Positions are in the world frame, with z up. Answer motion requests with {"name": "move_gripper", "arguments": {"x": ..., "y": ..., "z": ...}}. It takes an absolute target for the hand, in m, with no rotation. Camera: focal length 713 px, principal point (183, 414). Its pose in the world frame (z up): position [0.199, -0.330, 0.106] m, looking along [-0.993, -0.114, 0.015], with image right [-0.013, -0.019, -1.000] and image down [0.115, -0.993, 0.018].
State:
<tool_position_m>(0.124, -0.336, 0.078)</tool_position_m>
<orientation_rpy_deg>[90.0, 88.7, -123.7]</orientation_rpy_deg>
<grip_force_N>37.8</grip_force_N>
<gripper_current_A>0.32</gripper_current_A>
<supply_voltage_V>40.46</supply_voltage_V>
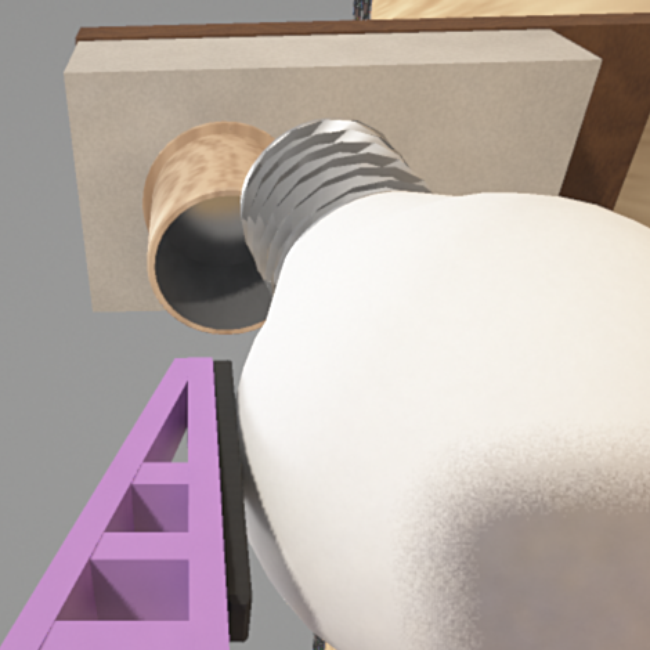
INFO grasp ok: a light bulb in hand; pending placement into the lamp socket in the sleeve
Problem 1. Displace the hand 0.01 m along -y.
{"name": "move_gripper", "arguments": {"x": 0.124, "y": -0.346, "z": 0.078}}

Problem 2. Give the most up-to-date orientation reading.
[90.0, 88.7, -123.7]

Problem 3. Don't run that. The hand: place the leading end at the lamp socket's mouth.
{"name": "move_gripper", "arguments": {"x": 0.107, "y": -0.345, "z": 0.091}}
